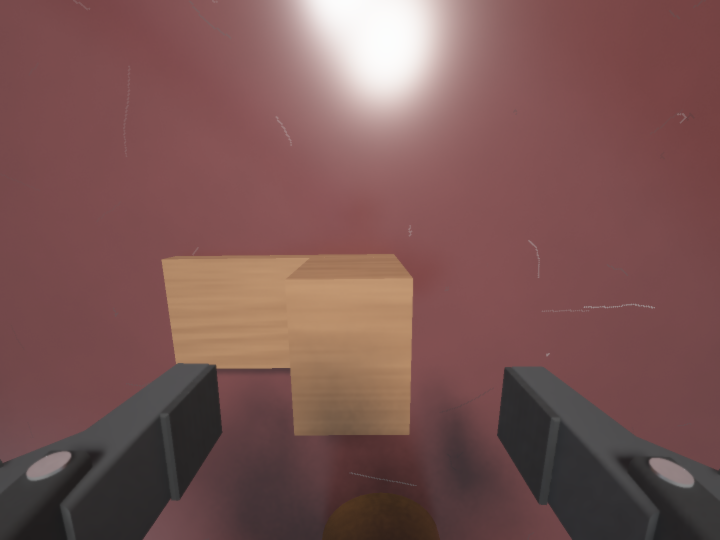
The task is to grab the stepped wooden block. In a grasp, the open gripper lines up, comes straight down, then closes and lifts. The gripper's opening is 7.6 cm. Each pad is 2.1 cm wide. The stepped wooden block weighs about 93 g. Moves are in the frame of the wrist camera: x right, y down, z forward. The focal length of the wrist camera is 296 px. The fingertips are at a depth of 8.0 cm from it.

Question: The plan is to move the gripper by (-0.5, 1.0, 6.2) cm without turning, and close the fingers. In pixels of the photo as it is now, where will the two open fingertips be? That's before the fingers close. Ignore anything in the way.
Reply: (269, 364) and (428, 365)

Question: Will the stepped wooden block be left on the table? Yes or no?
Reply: No

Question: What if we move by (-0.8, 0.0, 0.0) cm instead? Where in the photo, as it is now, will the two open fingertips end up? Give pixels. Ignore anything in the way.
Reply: (190, 398) and (470, 401)

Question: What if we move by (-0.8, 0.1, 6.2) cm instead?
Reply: (264, 343) and (422, 345)

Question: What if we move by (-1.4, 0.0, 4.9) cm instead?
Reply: (240, 350) and (414, 352)
